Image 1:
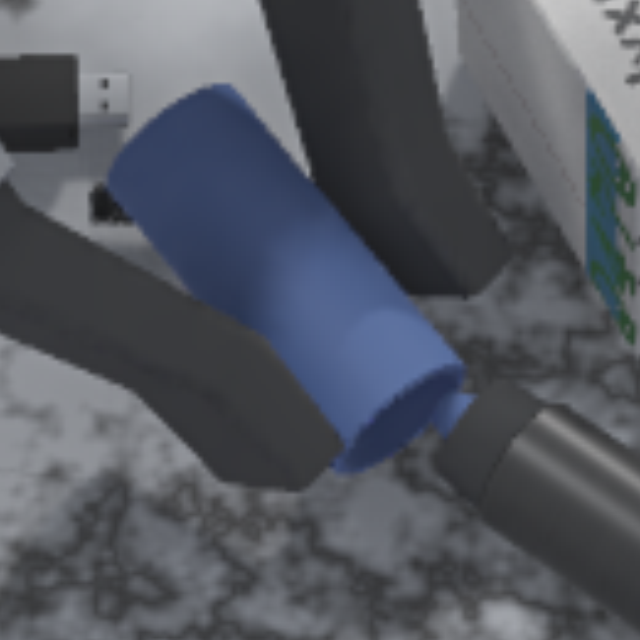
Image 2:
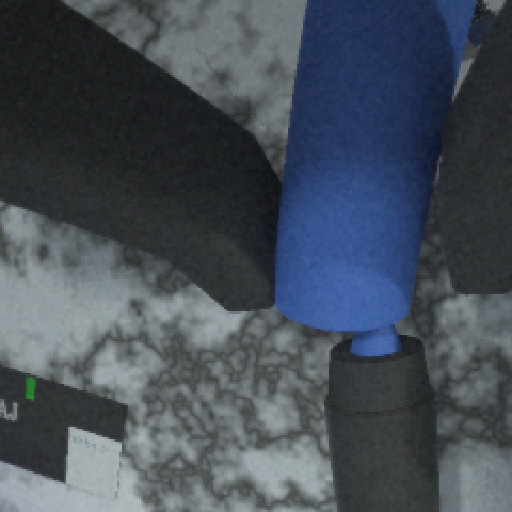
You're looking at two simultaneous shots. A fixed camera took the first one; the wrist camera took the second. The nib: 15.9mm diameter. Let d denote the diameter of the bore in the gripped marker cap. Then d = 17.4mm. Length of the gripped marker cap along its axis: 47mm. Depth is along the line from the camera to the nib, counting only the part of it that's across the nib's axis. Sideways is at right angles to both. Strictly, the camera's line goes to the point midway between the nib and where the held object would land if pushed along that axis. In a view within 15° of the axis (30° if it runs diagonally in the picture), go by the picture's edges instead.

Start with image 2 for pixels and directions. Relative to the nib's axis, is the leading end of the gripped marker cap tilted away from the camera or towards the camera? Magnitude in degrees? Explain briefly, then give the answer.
If it were straight, the gripped marker cap would be seen about 76° from end-on
It's seen about 64° from end-on
Its rear end leans 76 - 64 = 12° towards the camera, so its leading end points away from the camera
=> Away, 12 deg
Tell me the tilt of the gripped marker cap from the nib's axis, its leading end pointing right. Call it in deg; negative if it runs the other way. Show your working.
Leading end at [342, 300]
30 mm back along its center line: [370, 106]
If it were straight, that would be at [332, 102]
The difference has a component of 38.4 px right
At about 7.56 px/mm, that's 38.4 / 7.56 = 5.1 mm
Its rear end leans asin(5.1 / 30) = 10° that way, so its leading end points left
=> -10
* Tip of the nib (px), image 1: [443, 407]
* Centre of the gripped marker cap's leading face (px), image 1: [401, 421]
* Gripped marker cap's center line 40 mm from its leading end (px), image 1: [206, 182]
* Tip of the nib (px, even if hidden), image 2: [374, 317]
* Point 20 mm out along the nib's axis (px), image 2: [368, 186]
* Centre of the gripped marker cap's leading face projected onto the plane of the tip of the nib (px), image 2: [343, 318]
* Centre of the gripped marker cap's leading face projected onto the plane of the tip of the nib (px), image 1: [419, 433]
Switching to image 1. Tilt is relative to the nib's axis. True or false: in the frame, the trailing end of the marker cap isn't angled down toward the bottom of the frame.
True
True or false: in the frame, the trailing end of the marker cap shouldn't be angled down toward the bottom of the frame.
False
